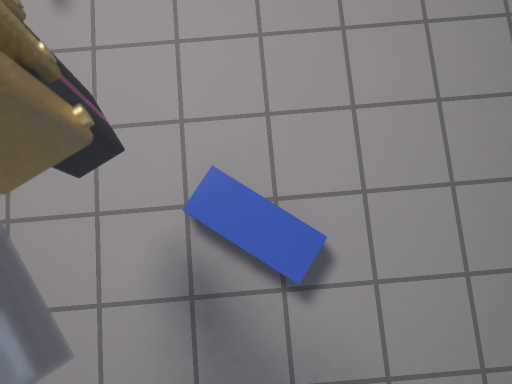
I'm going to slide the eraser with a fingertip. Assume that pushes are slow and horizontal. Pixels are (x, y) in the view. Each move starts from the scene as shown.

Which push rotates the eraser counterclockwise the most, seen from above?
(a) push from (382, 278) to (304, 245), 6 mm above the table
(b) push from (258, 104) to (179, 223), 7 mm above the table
(b)
